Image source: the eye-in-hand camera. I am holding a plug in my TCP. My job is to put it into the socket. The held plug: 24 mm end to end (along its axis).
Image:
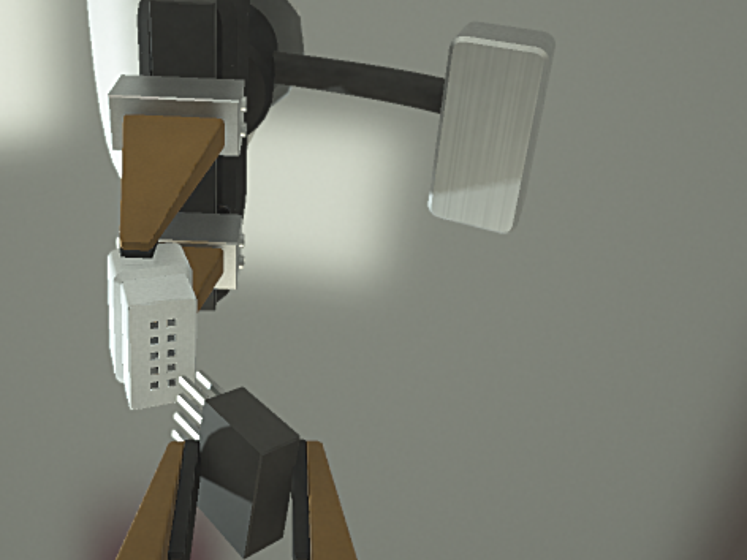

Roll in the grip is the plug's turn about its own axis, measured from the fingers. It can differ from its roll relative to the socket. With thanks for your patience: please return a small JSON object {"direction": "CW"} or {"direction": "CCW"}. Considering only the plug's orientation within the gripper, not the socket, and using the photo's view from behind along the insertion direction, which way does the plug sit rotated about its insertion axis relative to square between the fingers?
{"direction": "CW"}
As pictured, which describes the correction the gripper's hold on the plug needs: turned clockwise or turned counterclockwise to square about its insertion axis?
It needs to be turned counterclockwise.
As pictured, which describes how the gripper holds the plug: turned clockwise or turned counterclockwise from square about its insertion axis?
It's held turned clockwise from square.
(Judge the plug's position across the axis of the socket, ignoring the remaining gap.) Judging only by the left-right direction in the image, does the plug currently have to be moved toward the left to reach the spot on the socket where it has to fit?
Yes
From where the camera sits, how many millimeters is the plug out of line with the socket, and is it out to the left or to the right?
0.9 mm, to the right
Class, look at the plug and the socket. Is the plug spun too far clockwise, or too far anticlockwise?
clockwise
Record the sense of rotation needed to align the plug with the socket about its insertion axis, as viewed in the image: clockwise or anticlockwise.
anticlockwise
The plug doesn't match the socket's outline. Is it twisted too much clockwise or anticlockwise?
clockwise
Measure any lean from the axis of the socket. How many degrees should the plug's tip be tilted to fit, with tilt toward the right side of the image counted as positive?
20°
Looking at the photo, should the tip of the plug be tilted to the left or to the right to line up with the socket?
To the right.
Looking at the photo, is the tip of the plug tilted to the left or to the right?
To the left.
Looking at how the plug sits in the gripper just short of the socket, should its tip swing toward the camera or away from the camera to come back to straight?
Its tip should swing 6° away from the camera.
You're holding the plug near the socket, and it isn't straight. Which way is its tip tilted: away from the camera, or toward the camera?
toward
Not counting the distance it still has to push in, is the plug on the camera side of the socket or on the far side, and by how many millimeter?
On the camera side, 1.5 mm.
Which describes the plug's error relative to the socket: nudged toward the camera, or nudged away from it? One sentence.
It's nudged toward the camera.
